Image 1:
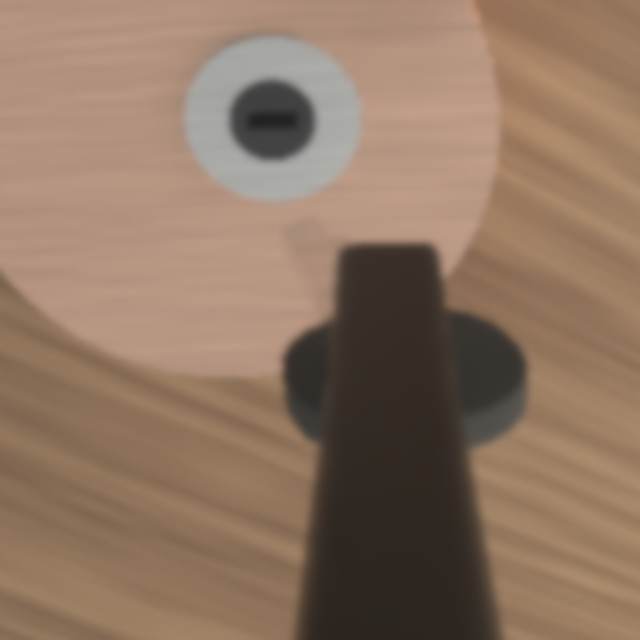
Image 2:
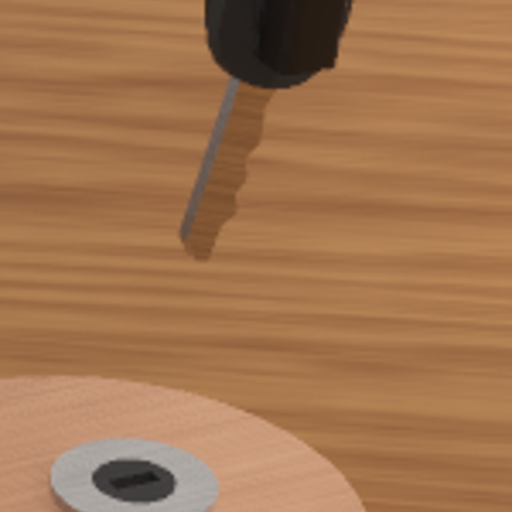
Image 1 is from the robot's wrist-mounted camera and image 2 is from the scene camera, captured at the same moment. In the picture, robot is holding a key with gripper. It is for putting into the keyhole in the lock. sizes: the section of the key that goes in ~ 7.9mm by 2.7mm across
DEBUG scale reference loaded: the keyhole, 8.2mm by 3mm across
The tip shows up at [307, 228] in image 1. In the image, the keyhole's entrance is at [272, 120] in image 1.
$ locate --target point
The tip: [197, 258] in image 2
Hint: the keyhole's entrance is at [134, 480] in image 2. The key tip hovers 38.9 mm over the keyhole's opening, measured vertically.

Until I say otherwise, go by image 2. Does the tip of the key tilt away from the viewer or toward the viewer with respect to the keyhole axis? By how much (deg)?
toward, 12°

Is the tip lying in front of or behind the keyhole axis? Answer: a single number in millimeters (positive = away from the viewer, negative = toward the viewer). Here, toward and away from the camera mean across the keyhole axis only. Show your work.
Image 2: tip at [197, 258], keyhole at [134, 480]
Image 1: tip at [307, 228], keyhole at [272, 120]
Let g be the gap along the axis, d the offset away from image 2's camera, and s the offset to the right in image 2
s ≈ 6.0 mm
In image 2 it looks 35.6 mm out along the axis: 0.86 g + 0.51 d = 35.6
In image 1 it looks 12.2 mm out along the axis: 0.37 g - 0.88 d + 0.29 s = 12.2
Solving: g = 38.8 mm, d = 4.4 mm
Final answer: 4.4

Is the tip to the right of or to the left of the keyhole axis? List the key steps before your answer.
Tip at [197, 258], keyhole at [134, 480]
Gap along the axis ≈ 38.9 mm
Pushed straight in, it lands at [172, 470]
Its miss has a component of 36.8 px to the right
Scale that way ≈ 6.1 px/mm
Offset = 36.8 / 6.1 = 6.0 mm
Final answer: right

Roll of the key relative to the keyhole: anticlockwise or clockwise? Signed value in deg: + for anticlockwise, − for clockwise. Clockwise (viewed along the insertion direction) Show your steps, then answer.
Across its tip, its midline runs from [191, 257] to [203, 258]
Matched to the keyhole, that would run from [191, 257] to [203, 258]
So it's rolled about 0°
Final answer: 0

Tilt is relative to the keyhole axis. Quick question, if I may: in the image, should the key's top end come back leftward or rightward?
It should come back 12° leftward.

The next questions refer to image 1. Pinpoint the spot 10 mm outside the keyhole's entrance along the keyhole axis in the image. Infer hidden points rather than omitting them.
[266, 145]

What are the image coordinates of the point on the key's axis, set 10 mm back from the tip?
[326, 258]

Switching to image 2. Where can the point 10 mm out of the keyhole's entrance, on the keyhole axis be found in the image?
[139, 427]

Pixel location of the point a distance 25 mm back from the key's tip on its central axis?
[248, 104]

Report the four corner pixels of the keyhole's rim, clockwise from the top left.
[107, 481], [151, 471], [160, 480], [116, 490]

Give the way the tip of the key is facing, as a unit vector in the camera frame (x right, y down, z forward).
[-0.27, 0.88, 0.39]

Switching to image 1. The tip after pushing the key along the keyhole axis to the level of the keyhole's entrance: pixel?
[319, 116]
